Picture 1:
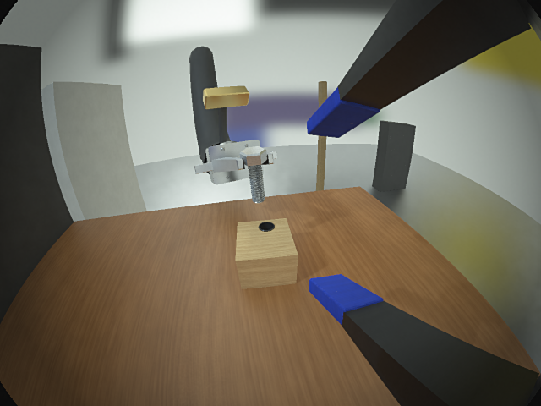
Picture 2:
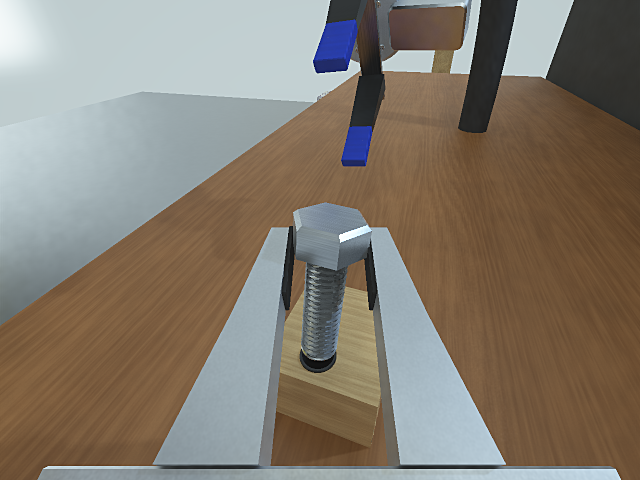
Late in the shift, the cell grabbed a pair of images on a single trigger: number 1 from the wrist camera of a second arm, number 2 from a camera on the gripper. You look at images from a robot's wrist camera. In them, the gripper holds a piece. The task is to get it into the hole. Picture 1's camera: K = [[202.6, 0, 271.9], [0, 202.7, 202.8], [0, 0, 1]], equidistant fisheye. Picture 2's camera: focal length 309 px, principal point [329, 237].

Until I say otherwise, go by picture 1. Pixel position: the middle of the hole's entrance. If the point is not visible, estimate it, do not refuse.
[266, 226]
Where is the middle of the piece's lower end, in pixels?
[258, 199]
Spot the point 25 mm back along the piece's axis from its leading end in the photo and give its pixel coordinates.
[256, 181]
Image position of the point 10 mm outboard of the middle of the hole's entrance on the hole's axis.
[266, 219]
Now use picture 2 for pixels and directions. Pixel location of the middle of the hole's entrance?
[318, 354]
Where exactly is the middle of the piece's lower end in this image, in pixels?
[318, 347]
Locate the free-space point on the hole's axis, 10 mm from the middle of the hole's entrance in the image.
[317, 342]
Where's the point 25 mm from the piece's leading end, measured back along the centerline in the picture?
[323, 303]
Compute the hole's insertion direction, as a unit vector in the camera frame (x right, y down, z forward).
[0.00, 0.82, 0.58]
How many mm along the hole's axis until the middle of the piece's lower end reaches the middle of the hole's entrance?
28.9 mm
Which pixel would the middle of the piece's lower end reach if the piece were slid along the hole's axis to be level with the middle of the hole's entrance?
[319, 382]
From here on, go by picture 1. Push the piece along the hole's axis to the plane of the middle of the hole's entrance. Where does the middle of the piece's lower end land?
[260, 220]
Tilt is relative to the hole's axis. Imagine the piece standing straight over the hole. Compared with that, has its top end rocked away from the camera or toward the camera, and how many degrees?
Toward the camera, 8 degrees.
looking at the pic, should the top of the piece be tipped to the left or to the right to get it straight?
right
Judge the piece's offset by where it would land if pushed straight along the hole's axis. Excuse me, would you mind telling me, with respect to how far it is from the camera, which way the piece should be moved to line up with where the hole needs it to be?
Nearer the camera
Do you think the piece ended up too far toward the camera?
No
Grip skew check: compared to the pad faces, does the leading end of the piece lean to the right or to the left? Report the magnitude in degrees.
right, 5°
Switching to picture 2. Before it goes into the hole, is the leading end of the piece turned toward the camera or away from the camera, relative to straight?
toward
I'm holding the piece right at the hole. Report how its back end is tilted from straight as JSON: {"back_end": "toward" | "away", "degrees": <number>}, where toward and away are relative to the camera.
{"back_end": "away", "degrees": 6}
